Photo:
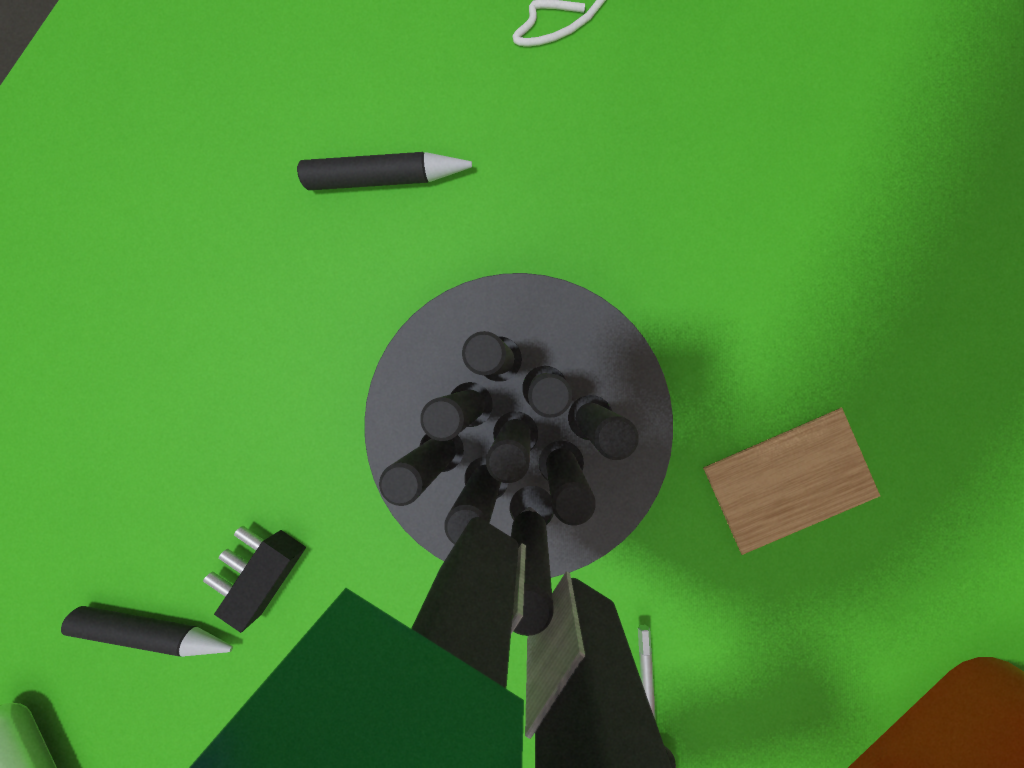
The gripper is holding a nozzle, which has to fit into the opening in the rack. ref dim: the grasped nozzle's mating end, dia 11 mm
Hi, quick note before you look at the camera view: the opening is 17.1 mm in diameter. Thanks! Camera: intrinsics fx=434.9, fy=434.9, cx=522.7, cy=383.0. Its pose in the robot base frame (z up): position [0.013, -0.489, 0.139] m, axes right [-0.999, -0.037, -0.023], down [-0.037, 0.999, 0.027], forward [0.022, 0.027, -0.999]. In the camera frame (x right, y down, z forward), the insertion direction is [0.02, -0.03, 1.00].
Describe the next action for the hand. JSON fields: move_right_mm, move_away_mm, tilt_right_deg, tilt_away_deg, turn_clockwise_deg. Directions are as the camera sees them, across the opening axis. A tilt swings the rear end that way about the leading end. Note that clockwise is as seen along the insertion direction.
{"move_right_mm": 0.9, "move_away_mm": -0.2, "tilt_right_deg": 0, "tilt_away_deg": 0, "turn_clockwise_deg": 0}
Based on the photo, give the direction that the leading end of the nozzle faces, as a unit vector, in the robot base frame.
[0.00, 0.00, -1.00]
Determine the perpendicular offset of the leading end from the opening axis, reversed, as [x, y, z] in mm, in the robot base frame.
[-0.9, -0.3, 0.0]
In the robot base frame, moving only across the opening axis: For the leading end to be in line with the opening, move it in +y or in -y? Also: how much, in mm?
0 mm
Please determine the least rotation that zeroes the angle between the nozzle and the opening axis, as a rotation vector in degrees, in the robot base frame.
[0, 0, 0]
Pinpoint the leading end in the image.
x=529, y=509
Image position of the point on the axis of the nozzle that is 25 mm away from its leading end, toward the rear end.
x=529, y=534
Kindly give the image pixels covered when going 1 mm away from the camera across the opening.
2.6
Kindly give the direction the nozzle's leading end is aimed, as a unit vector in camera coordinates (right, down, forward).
[0.02, -0.03, 1.00]
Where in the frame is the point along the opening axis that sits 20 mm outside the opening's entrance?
x=531, y=526
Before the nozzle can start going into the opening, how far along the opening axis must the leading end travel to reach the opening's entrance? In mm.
1 mm
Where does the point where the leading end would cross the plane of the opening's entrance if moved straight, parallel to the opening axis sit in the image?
x=529, y=508
